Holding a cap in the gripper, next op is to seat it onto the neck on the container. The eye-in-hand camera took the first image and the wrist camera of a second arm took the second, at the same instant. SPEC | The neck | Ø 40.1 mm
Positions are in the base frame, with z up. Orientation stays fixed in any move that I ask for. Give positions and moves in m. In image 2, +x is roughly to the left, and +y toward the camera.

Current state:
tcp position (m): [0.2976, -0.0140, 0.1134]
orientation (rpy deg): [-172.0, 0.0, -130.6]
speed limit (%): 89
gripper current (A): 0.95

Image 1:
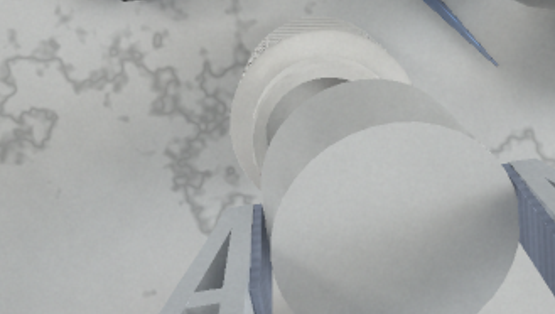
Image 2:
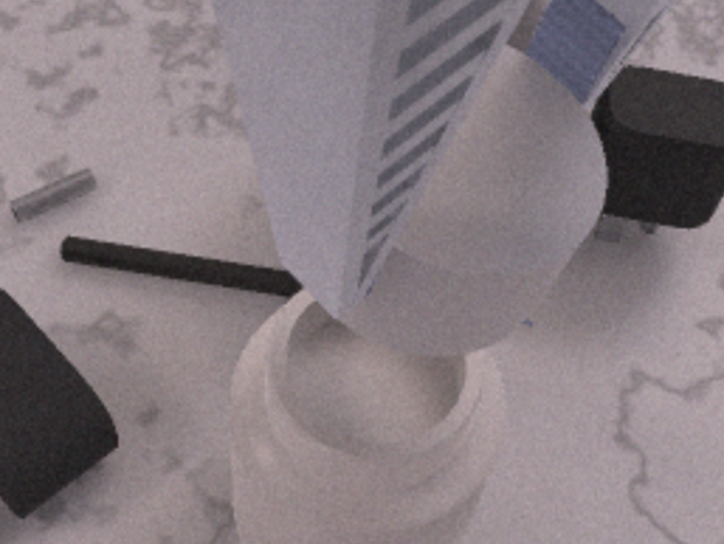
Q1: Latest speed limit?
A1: 89%
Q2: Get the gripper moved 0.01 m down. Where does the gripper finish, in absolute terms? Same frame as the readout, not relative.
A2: [0.2976, -0.0140, 0.1034]
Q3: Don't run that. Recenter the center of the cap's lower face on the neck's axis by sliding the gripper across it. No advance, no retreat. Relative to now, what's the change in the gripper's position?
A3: [0.0037, 0.0045, 0.0000]
